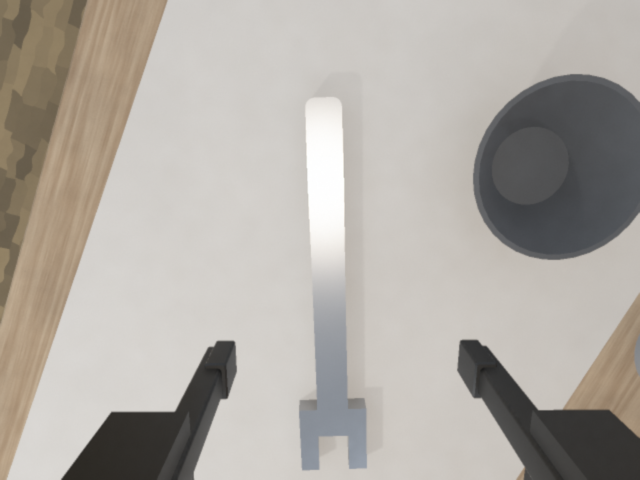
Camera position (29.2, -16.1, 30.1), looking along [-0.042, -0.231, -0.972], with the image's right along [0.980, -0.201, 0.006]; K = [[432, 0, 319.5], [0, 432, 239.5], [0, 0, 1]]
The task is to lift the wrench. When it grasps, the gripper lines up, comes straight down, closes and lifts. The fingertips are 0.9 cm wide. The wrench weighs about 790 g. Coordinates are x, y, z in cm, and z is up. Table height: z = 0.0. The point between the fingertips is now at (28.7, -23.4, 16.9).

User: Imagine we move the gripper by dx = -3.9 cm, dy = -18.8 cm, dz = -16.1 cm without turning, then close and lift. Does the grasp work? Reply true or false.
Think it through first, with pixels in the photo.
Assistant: Open fingertips: (283, 473) and (376, 473)
Their height above the table: 0.7 cm
Way in: clear.
Between the pads: nothing. They close 0.4 cm to the side of it.
Answer: false
